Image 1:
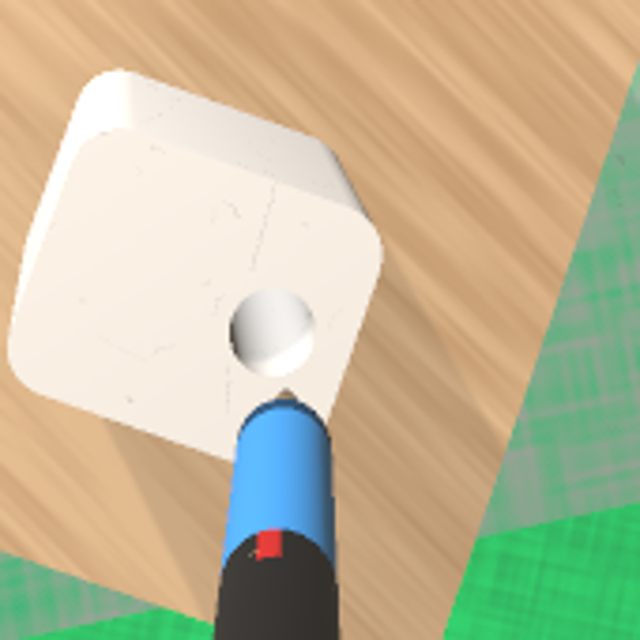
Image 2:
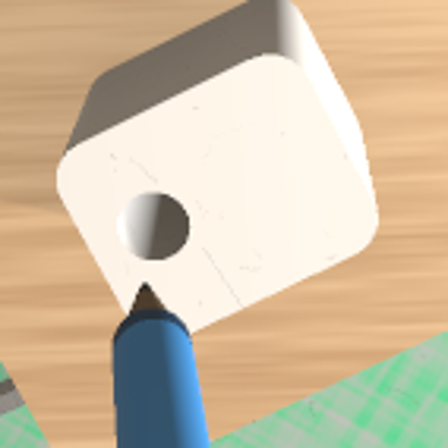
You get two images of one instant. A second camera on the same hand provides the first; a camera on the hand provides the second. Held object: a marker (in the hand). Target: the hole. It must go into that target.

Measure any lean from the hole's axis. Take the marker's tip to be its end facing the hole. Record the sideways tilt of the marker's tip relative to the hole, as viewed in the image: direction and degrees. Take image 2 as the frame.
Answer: Left, 7°
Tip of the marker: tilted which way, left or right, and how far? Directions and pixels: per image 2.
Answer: 7° to the left
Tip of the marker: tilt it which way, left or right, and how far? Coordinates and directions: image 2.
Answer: 7° to the right
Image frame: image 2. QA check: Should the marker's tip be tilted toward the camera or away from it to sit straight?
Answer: The tip should be tilted 3° toward the camera.
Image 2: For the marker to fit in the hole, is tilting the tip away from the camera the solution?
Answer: No
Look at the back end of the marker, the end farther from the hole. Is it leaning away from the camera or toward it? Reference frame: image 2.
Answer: Toward it
